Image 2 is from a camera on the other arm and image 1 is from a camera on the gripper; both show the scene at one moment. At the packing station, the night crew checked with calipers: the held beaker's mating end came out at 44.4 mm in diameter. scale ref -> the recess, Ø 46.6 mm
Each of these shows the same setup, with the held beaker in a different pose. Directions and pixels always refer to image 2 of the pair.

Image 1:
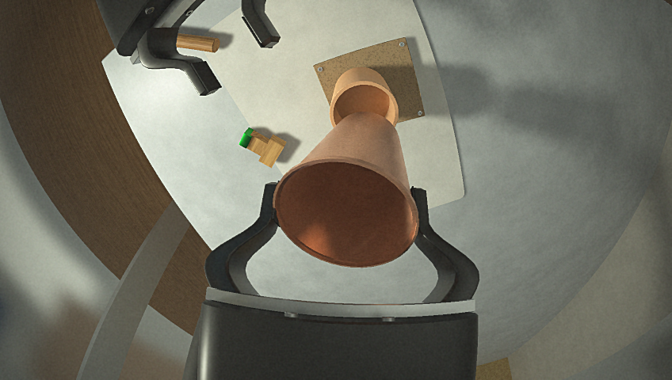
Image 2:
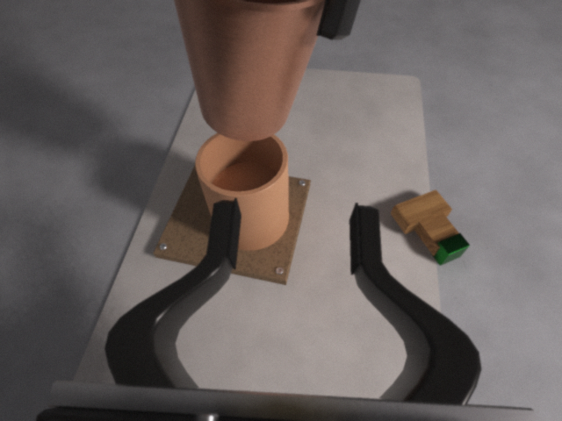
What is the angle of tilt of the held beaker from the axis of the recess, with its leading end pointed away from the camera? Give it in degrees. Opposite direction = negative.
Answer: +6

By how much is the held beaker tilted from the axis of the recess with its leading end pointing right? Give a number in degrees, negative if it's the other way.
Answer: -8

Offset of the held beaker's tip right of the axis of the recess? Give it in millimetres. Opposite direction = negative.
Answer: +5.9

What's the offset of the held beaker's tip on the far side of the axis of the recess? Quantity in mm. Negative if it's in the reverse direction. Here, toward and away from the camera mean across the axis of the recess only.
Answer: +6.7

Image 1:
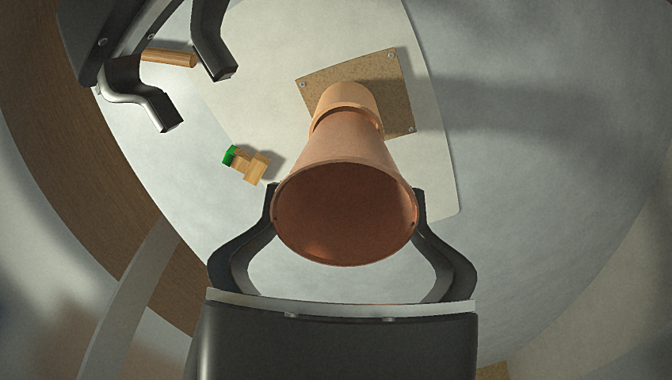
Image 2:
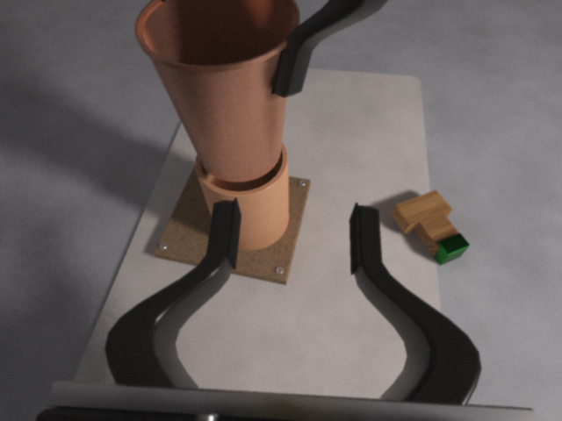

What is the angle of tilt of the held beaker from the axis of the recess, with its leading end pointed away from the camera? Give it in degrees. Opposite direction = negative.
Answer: 0

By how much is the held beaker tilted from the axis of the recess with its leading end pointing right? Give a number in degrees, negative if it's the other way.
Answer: 0

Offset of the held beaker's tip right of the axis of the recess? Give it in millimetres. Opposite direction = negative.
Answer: +0.2

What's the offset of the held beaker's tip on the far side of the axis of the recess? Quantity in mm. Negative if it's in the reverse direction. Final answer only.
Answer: +0.2

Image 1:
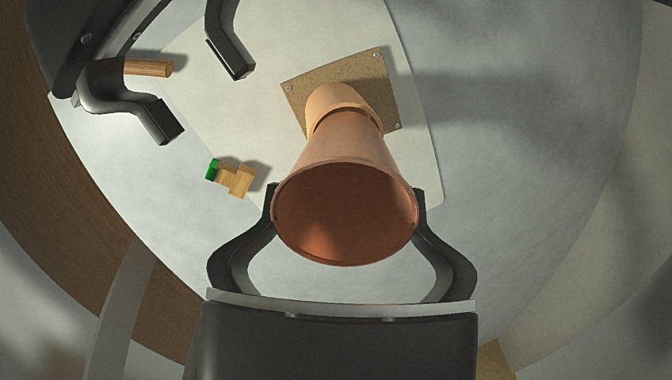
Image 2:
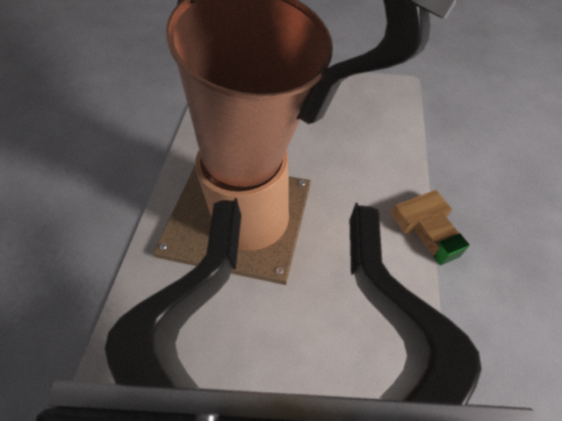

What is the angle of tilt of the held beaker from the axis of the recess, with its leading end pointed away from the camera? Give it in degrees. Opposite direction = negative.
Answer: +7

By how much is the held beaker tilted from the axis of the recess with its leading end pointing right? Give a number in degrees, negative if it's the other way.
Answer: -9

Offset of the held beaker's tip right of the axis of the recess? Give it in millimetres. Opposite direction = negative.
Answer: +0.6

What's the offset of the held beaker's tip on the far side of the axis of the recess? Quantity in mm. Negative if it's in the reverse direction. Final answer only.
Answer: +0.2

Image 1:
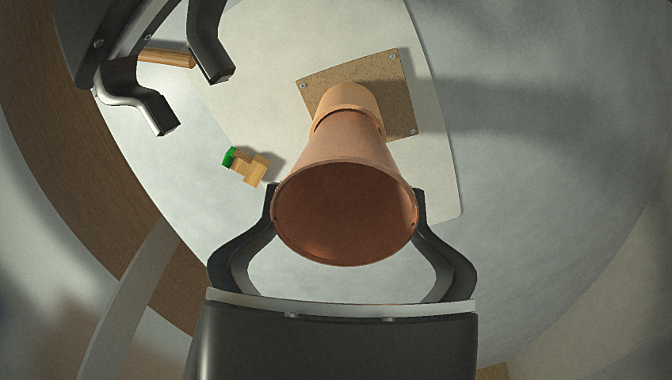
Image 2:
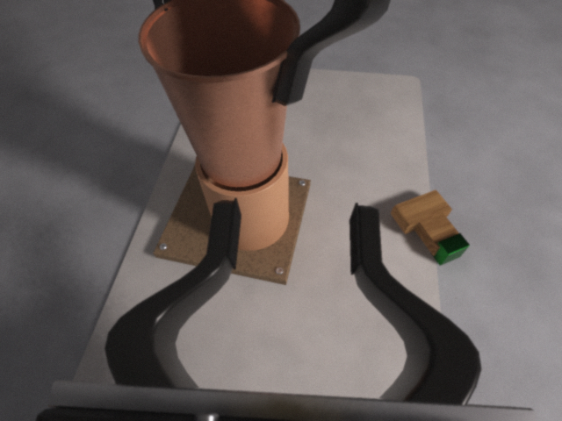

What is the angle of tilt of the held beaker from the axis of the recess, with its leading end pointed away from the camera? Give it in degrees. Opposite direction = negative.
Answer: 0

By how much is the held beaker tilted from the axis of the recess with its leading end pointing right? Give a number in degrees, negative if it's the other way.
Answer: 0

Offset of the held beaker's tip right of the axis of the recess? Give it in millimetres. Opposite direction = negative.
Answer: 0.0

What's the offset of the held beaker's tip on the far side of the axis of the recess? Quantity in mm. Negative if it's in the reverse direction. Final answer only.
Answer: 0.0
